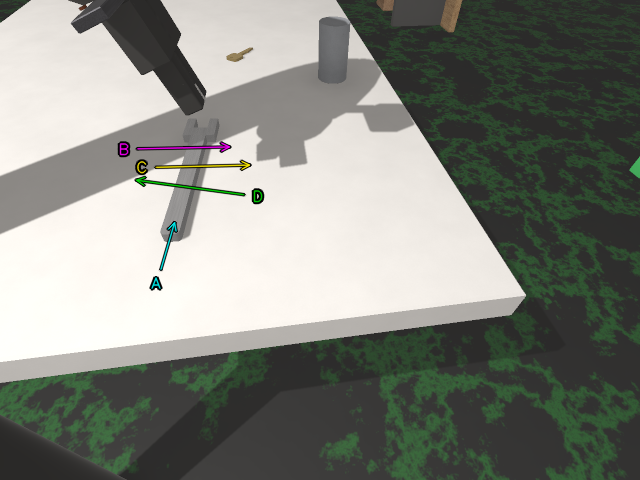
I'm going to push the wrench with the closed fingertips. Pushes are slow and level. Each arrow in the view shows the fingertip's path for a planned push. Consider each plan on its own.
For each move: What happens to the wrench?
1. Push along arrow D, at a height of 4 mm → It slides, and turns clockwise by about 40° (seen from above).
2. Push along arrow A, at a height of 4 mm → It slides along with almost no turn.
